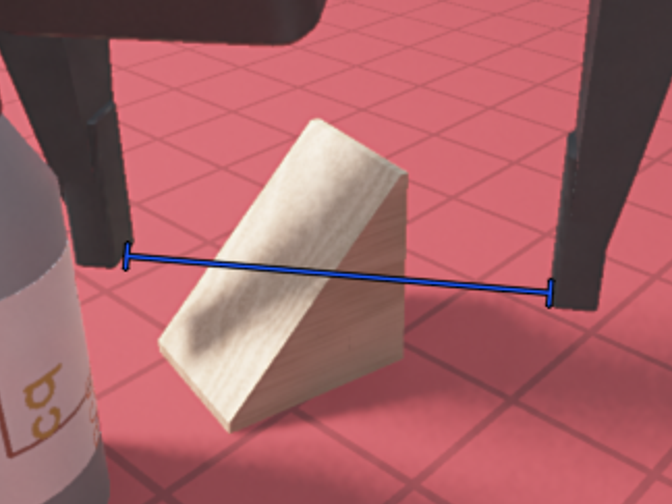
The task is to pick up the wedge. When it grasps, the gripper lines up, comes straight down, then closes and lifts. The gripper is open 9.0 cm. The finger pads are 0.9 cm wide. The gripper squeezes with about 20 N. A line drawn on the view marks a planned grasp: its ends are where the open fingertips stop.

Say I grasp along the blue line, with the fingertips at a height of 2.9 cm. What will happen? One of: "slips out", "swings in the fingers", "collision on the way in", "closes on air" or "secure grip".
slips out
